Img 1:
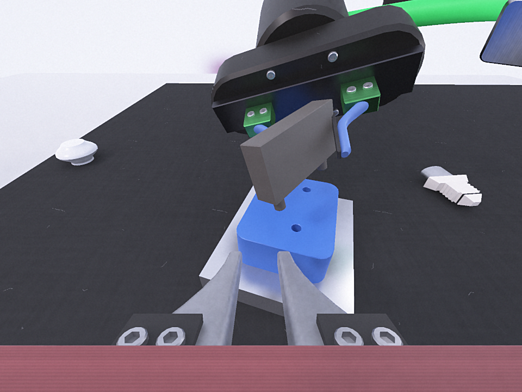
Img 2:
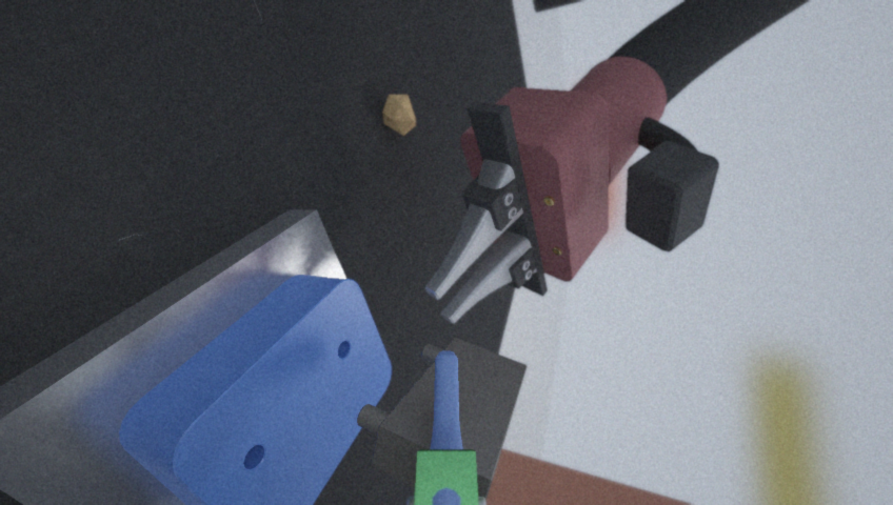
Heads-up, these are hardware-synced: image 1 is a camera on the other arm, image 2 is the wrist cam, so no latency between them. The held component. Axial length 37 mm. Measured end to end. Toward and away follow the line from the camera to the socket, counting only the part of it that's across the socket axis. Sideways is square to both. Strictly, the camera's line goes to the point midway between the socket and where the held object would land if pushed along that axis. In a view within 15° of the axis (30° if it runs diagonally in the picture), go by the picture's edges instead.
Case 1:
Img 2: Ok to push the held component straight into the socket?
No. Swing the held component's tail end 9° up in the image and 14° toward the camera, pivoting on its leading end. Twist it 24° counterclockwise, as seen from its tail end. Move the held component 12.6 mm down in the image and 7.9 mm toward the camera. Then slide it straight in.

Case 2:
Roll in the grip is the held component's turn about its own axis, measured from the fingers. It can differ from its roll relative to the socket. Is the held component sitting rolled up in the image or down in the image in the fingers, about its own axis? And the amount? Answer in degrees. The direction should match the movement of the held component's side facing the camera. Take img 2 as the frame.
up, 32°
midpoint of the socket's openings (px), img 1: (302, 206)
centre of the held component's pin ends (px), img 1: (303, 186)
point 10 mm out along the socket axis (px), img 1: (303, 195)
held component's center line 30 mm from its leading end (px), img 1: (293, 134)
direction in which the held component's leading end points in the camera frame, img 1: [0.26, 0.80, 0.54]
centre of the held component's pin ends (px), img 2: (398, 377)
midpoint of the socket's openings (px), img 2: (305, 396)
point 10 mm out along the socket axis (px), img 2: (328, 403)
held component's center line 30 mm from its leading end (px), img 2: (485, 415)
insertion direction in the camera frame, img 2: [-0.90, -0.04, 0.44]
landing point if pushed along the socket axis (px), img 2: (334, 362)
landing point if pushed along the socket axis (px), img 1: (297, 221)

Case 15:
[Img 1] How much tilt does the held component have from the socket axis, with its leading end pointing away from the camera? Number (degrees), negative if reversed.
-2
